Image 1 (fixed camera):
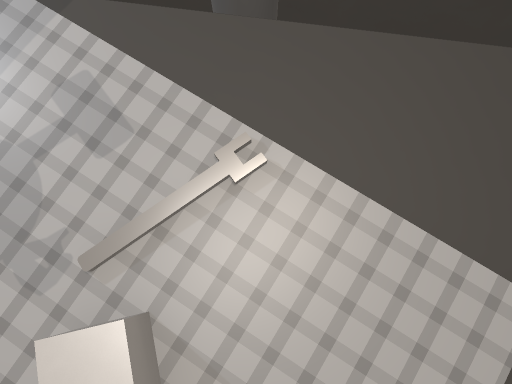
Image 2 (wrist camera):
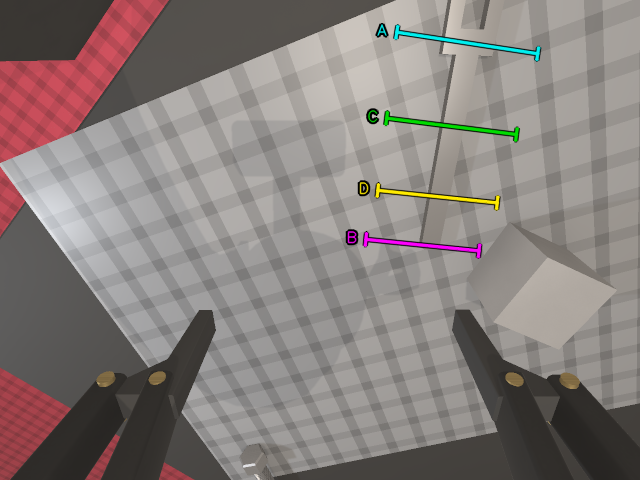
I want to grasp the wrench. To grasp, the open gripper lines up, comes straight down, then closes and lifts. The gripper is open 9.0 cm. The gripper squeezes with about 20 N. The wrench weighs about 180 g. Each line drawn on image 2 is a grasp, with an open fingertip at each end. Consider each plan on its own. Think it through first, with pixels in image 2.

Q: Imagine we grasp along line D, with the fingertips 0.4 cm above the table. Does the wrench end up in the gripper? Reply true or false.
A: Open fingertips: (377, 190) and (497, 202)
Way in: clear.
The fingers overlap it by 0.5 cm from their tips.
Width at the pads: 1.4 cm
Once gripped, the pads press on it head-on.
Weight: about 180 g
Center of mass: (451, 127), 5.0 cm horizontally from the middle of where it's gripped
The pads can hold that.
Answer: true

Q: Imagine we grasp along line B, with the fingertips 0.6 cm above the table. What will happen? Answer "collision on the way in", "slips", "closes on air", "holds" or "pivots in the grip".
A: Open fingertips: (365, 239) and (478, 250)
Way in: a finger hits the steel cube at (517, 293).
Answer: collision on the way in
